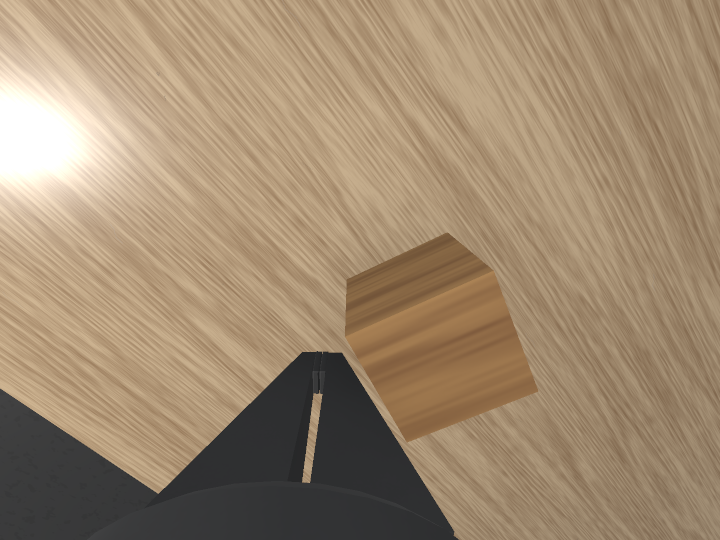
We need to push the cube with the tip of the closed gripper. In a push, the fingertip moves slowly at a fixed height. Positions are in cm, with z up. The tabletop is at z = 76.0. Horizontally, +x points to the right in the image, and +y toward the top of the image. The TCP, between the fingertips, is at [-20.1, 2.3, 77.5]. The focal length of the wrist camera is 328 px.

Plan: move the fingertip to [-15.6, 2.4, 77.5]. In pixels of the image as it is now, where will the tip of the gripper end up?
[427, 356]

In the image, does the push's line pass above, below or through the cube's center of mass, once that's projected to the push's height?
Below it

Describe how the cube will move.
It slides, and turns counterclockwise by about 45° (seen from above).
